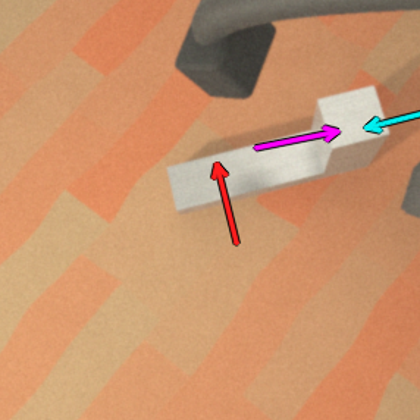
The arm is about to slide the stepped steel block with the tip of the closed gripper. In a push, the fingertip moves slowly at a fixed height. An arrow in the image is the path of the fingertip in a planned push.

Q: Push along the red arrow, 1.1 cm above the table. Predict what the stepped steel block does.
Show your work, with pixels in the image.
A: The push goes from [236, 243] to [217, 164].
In the image, it goes mostly up.
The center of mass is at [303, 151]. Projected to the push's height, it's at [302, 157].
The push's line passes left of the center of mass.
Pushing up, left of the center of mass, turns it clockwise.
Answer: It slides, and turns clockwise by about 30° (seen from above).
